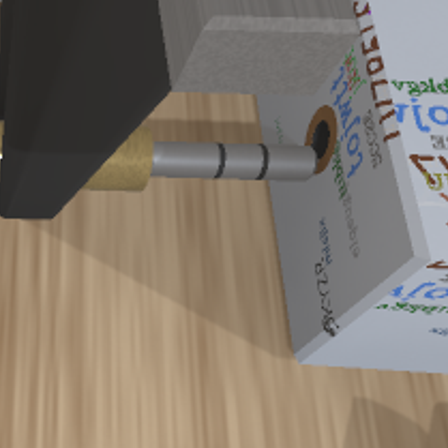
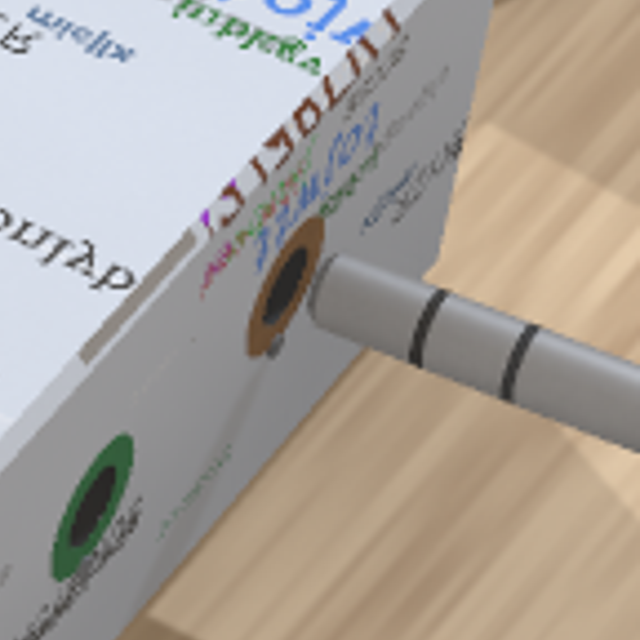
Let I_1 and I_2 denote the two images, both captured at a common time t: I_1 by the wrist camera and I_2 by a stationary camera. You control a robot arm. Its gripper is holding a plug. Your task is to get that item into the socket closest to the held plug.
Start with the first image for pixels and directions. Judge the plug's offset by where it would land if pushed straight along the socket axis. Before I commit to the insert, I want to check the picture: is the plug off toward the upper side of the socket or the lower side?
It's off toward the lower side in the picture.

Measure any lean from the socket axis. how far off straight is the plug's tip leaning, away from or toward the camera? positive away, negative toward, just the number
+4°

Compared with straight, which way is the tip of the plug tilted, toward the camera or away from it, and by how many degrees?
Away from the camera, 4°
